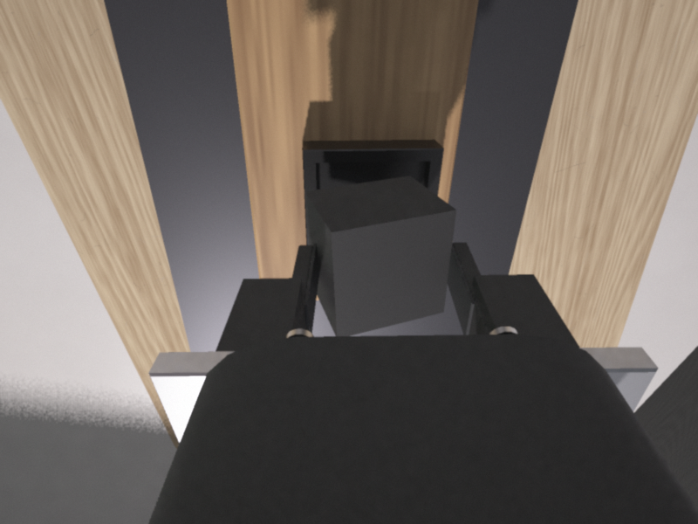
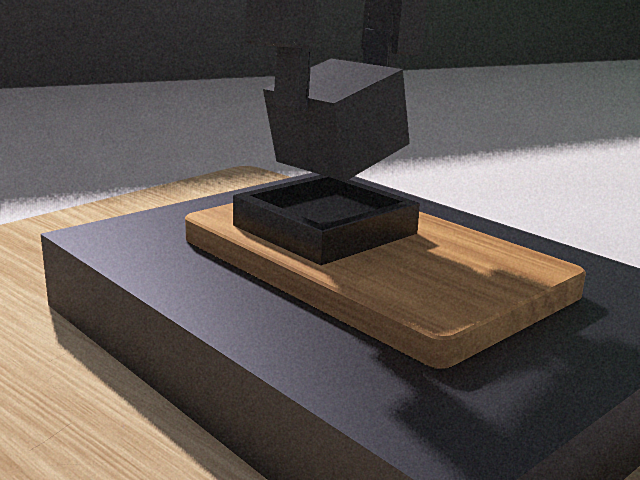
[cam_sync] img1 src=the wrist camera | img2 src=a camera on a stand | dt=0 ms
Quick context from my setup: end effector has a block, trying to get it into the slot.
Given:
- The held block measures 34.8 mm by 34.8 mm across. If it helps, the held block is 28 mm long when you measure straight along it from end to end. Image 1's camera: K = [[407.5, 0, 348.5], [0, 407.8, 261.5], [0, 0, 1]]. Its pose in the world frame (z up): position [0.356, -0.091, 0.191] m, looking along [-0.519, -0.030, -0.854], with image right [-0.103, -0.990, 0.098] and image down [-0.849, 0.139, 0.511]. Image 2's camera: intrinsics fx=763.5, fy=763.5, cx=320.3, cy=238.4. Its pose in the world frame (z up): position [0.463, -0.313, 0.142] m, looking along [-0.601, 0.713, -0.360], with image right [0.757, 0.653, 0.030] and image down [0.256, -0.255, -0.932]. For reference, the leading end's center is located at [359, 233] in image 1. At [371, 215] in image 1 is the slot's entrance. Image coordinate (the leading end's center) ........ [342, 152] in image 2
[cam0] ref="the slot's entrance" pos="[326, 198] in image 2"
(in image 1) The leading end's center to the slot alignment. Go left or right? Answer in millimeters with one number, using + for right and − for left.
5.7
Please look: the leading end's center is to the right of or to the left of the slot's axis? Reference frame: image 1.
Left
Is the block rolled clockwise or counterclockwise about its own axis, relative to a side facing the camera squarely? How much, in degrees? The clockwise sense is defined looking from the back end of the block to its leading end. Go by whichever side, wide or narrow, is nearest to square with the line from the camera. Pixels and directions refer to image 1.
Clockwise, 33°
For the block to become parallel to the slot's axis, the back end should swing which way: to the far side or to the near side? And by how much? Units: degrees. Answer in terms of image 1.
Near side, 4°
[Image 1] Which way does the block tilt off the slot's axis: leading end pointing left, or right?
Left
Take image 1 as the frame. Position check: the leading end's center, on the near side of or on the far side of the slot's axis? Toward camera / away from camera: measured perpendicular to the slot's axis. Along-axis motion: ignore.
Near side
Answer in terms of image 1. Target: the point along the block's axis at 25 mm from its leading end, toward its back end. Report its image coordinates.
[389, 271]
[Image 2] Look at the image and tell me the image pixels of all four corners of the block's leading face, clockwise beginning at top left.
[276, 161], [340, 128], [409, 143], [345, 181]
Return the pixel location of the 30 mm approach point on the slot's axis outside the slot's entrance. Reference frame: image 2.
[328, 118]
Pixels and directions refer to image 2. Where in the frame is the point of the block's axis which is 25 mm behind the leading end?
[333, 87]
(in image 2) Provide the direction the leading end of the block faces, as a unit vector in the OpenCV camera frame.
[0.14, 0.86, 0.49]
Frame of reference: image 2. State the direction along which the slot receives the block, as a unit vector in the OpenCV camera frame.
[-0.03, 0.93, 0.36]
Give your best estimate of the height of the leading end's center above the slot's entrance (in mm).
16.6 mm
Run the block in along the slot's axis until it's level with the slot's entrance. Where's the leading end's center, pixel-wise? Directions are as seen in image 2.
[340, 196]
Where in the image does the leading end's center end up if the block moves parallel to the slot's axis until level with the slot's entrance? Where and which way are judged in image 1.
[354, 212]
